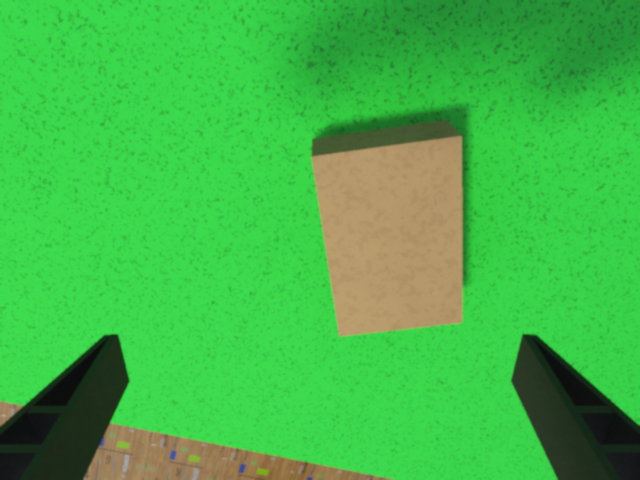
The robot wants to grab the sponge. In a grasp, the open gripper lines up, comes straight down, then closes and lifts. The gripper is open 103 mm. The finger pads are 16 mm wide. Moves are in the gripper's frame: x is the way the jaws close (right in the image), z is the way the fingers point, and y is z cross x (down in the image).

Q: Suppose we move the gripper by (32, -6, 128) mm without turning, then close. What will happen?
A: It's held firmly, and lifts cleanly.
